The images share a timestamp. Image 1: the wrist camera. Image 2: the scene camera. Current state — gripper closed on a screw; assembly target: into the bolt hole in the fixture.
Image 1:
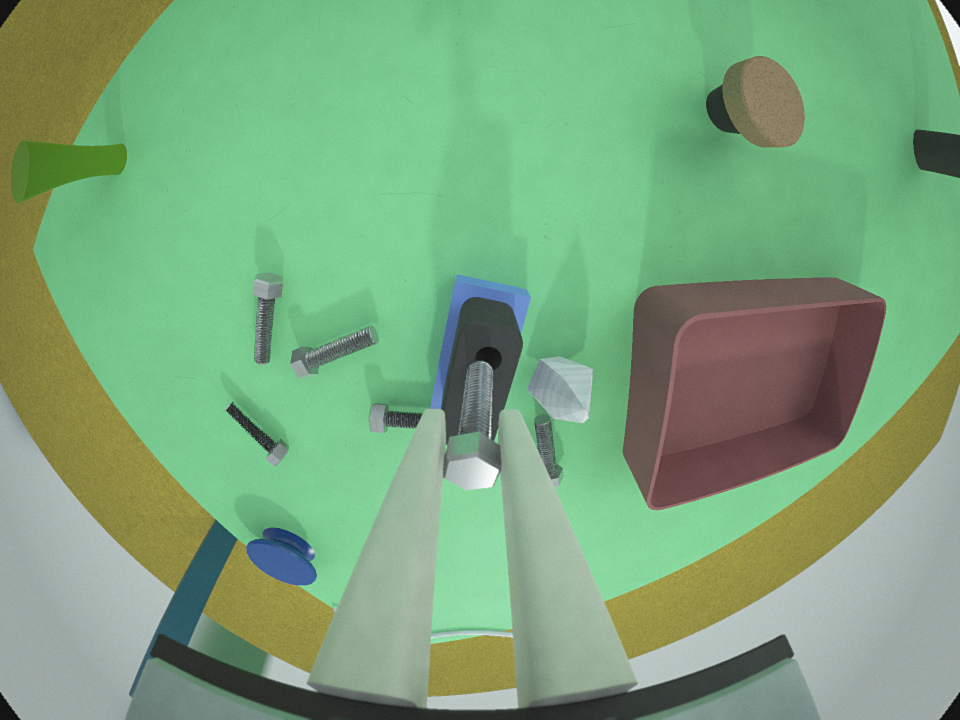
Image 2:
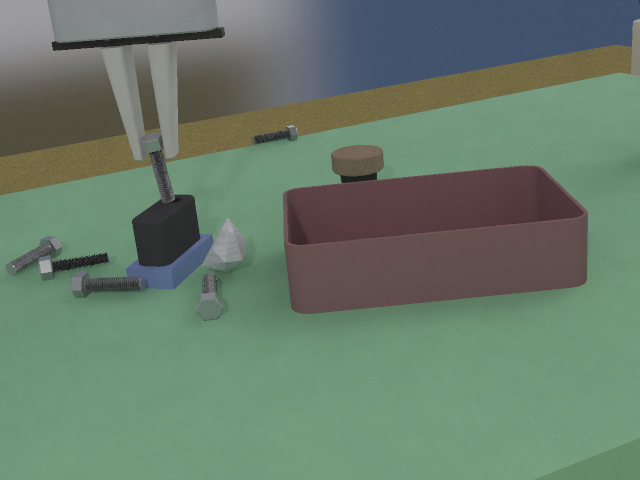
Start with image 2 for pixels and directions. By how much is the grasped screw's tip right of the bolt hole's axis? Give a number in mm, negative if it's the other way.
-4.2

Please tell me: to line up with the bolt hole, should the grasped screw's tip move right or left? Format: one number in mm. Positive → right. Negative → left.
4.2

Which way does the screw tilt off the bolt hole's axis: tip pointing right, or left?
right

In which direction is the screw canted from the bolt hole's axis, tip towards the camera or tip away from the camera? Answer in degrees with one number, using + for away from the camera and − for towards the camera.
6

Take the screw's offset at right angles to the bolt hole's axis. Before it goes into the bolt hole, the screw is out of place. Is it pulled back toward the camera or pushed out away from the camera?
Pulled back

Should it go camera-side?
No.
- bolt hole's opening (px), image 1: (488, 359)
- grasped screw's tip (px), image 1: (480, 371)
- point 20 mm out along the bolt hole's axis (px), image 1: (490, 385)
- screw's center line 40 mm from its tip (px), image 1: (473, 448)
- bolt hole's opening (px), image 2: (174, 200)
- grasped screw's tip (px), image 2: (168, 200)
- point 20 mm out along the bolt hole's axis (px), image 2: (170, 174)
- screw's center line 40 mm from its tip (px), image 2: (154, 149)
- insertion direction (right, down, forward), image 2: [0.09, 0.93, 0.35]
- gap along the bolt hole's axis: 1.7 mm
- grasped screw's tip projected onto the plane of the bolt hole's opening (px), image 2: (168, 202)
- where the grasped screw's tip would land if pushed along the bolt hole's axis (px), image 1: (480, 369)

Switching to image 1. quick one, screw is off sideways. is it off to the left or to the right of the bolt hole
to the left

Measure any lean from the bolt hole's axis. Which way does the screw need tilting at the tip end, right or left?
Left

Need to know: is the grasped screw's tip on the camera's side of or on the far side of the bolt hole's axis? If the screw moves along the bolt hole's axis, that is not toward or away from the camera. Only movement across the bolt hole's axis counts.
far side
